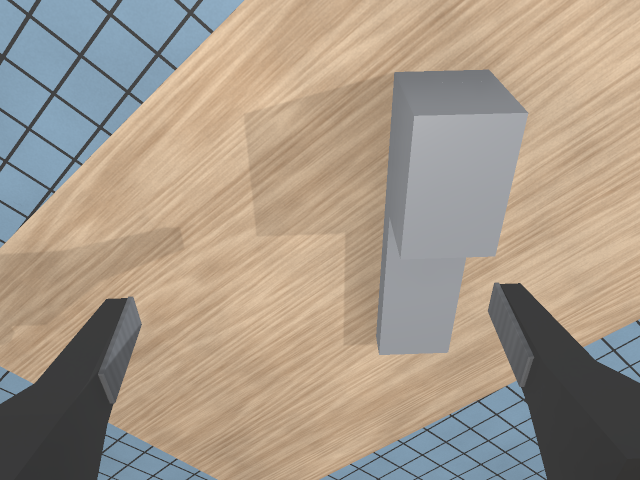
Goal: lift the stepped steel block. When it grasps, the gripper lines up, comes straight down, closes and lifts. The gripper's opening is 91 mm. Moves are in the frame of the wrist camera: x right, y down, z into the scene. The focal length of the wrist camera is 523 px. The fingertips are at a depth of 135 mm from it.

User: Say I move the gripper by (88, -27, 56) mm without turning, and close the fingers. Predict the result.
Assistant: A finger hits the stepped steel block on the way in.

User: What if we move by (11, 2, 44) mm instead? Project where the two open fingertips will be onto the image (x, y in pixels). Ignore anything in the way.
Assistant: (216, 297) and (481, 287)

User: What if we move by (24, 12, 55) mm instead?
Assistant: (256, 323) and (507, 313)

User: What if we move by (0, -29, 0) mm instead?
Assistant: (138, 197) and (490, 184)

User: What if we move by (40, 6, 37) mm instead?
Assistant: (300, 311) and (576, 301)
